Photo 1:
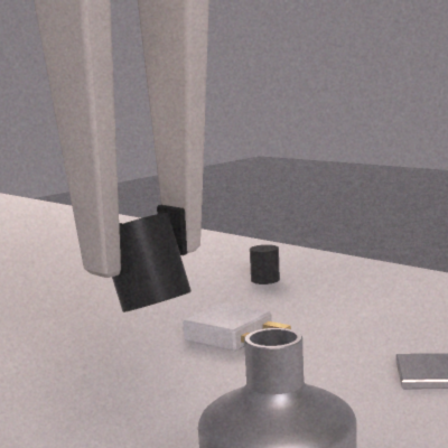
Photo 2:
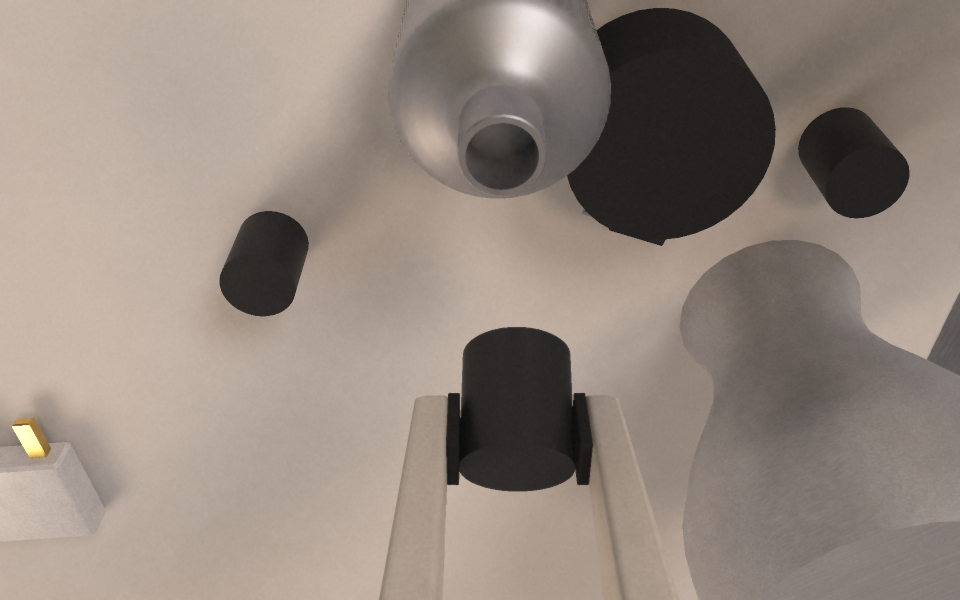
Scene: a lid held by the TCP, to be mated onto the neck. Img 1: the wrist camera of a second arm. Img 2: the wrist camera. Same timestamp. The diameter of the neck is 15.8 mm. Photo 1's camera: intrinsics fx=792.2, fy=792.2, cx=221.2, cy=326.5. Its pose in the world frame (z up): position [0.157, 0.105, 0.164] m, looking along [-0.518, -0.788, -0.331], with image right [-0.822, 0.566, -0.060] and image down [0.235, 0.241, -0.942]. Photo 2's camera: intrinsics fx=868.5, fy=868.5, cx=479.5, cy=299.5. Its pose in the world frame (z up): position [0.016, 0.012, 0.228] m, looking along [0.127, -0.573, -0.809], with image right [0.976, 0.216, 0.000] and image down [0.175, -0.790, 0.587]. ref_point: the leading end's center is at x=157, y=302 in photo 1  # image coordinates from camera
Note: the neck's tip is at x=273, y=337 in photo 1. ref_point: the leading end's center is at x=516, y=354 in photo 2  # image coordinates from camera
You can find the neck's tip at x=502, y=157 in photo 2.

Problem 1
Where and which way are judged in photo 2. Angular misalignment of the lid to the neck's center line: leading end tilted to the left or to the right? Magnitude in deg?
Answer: right, 2°
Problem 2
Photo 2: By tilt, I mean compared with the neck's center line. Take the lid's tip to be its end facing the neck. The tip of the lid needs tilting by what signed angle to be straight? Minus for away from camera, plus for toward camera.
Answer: -19°
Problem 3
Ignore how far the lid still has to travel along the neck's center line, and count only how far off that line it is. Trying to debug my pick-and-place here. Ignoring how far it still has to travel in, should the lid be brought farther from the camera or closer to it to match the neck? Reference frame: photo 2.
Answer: Closer
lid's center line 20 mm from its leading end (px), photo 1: x=137, y=238
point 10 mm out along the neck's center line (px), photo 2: x=503, y=184
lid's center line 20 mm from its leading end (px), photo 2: x=516, y=446
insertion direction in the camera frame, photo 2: [0.00, -0.59, 0.81]
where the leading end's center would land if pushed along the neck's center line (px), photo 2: x=515, y=343
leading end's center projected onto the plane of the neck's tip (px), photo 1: x=158, y=313
